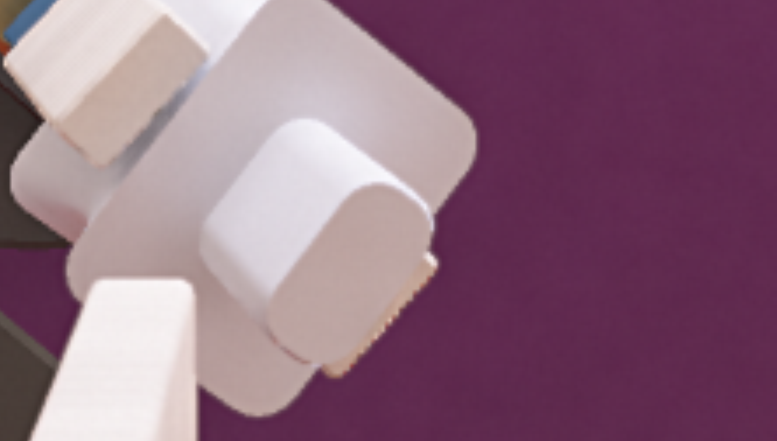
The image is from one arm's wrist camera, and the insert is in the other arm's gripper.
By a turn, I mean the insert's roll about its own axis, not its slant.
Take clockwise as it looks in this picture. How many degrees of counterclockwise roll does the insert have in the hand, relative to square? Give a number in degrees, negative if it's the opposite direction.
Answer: 5
